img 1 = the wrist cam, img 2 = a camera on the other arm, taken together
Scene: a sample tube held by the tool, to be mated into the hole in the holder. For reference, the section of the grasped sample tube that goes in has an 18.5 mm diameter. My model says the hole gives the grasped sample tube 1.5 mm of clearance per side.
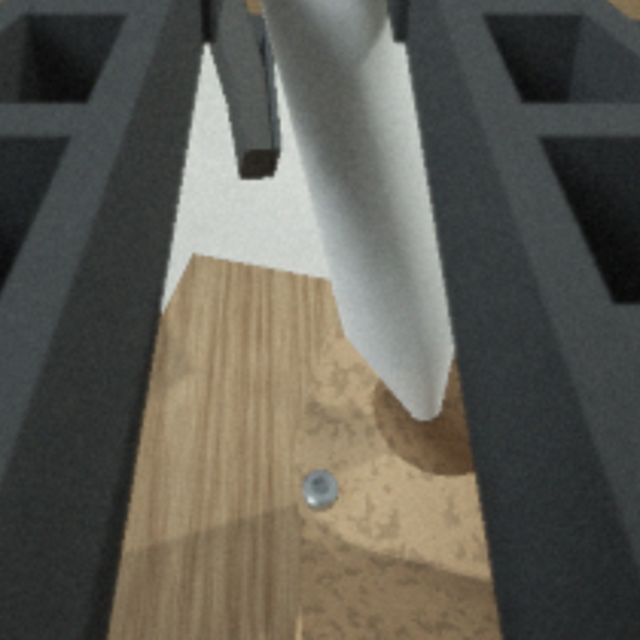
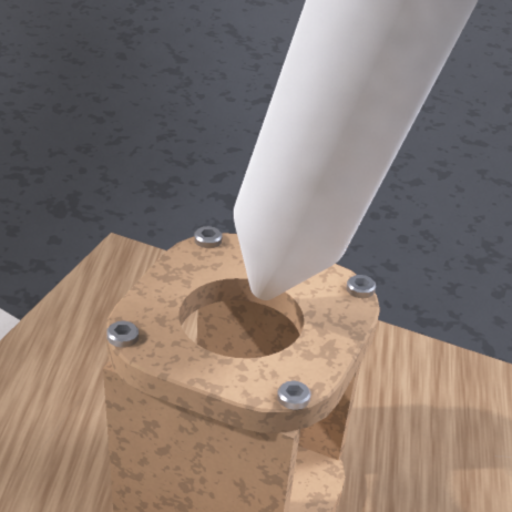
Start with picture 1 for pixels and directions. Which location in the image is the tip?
(425, 408)
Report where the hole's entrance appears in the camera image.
(439, 408)
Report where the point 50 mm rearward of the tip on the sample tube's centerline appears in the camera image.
(352, 107)
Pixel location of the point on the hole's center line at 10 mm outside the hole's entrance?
(443, 362)
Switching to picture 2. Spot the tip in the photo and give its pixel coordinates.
(263, 289)
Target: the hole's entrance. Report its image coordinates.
(241, 316)
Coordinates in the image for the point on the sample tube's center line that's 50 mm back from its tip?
(368, 48)
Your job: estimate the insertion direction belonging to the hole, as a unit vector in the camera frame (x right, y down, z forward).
[-0.08, 0.70, 0.71]
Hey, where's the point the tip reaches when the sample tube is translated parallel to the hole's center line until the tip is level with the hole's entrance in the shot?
(262, 308)
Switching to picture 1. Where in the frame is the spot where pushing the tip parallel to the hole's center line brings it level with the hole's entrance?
(424, 427)
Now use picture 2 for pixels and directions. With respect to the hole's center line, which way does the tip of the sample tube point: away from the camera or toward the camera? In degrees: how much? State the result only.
Away, 14 degrees
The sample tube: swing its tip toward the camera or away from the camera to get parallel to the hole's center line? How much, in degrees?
Toward, 14 degrees
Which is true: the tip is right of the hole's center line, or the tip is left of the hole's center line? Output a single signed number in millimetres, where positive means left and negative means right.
-3.3
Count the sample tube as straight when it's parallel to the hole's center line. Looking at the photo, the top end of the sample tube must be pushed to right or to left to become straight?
left
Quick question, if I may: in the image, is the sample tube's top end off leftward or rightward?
It is off 12° rightward.
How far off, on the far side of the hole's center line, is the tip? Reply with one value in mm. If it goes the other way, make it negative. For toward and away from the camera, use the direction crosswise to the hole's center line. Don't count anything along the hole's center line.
+2.8
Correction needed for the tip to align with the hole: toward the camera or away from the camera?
Toward
